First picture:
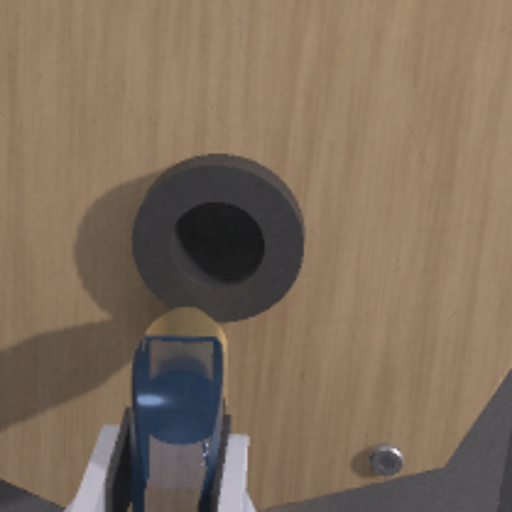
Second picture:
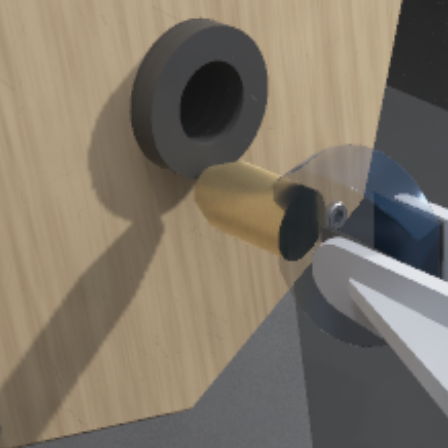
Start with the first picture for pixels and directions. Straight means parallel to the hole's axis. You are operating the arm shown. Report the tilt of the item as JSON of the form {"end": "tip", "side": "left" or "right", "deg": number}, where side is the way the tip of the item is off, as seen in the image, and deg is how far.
{"end": "tip", "side": "left", "deg": 6}
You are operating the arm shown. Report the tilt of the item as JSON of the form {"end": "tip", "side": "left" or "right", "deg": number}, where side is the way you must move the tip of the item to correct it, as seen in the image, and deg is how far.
{"end": "tip", "side": "right", "deg": 6}
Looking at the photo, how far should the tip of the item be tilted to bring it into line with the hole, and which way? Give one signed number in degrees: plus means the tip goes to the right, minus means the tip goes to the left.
6°
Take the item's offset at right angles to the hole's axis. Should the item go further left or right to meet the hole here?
right
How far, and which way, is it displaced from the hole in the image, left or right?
1.6 mm left
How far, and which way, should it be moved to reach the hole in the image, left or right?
1.6 mm right
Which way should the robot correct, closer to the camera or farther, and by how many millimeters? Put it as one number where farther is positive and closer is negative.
-14.4 mm
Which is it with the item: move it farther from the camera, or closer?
Move it closer to the camera, 14.4 mm.
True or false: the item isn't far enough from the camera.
False
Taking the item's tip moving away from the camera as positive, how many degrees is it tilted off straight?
-4°
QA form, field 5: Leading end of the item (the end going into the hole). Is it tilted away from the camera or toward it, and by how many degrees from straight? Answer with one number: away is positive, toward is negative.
-4°
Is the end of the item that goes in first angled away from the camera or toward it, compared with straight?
toward
